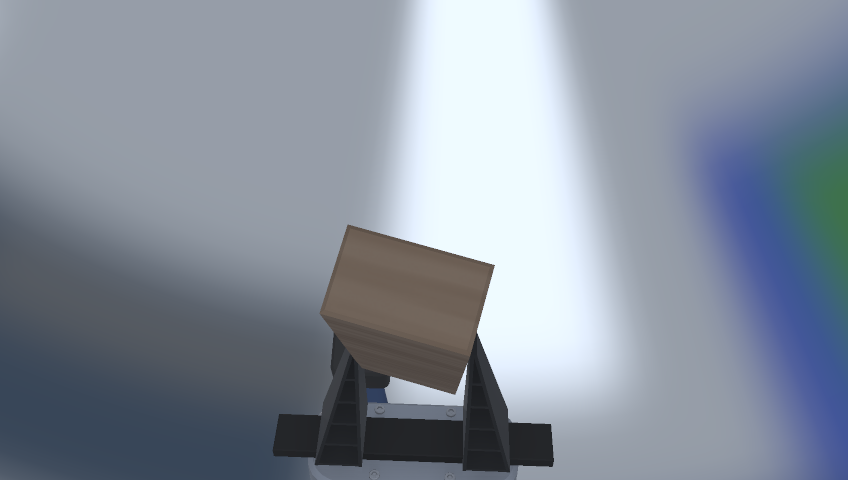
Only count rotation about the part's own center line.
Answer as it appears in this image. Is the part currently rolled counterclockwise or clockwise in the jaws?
Clockwise
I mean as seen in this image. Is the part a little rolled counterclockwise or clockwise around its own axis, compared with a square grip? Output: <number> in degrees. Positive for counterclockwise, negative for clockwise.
-14
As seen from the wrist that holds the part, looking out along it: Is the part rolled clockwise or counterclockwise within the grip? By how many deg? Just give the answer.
Counterclockwise, 14°
